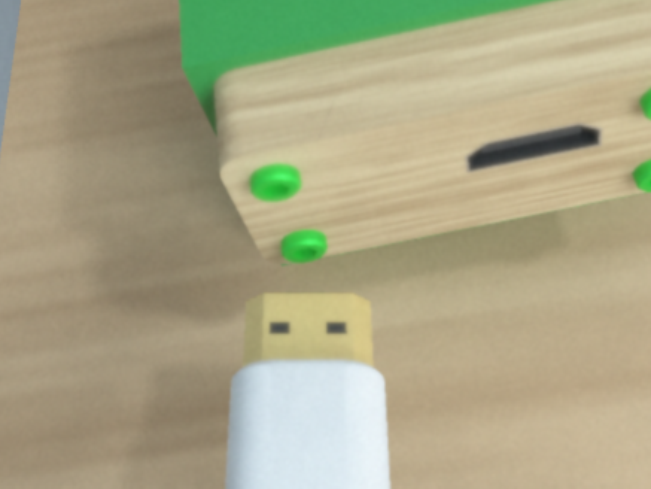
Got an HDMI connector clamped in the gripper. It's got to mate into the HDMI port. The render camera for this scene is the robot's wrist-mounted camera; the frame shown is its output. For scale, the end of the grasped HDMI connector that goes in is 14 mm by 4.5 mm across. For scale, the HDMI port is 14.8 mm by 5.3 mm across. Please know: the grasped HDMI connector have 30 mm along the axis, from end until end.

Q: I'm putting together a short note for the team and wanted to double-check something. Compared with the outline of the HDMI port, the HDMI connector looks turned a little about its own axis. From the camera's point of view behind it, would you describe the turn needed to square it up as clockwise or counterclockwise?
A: Counterclockwise

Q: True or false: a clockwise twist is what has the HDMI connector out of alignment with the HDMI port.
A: True

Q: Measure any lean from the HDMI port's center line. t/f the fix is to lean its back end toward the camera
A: false

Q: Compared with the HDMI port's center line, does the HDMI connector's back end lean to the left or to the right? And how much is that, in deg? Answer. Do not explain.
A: 6 degrees left

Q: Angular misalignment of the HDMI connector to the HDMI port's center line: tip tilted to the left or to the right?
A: Right

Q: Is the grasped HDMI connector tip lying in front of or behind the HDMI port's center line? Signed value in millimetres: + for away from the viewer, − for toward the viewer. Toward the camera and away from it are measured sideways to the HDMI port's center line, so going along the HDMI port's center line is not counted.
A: 9.2

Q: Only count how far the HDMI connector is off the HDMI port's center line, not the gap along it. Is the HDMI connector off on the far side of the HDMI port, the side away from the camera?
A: Yes

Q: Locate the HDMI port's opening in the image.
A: [533, 145]

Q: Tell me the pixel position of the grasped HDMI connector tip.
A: [308, 301]

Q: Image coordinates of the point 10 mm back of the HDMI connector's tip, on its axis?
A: [307, 389]

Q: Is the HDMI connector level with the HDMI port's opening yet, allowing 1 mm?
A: No

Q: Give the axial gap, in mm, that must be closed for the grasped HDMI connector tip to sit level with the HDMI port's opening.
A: 8.6 mm

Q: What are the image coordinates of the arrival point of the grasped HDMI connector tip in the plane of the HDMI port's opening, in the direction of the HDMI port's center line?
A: [299, 231]

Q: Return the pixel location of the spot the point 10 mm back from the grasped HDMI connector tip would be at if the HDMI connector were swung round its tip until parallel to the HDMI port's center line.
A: [319, 391]
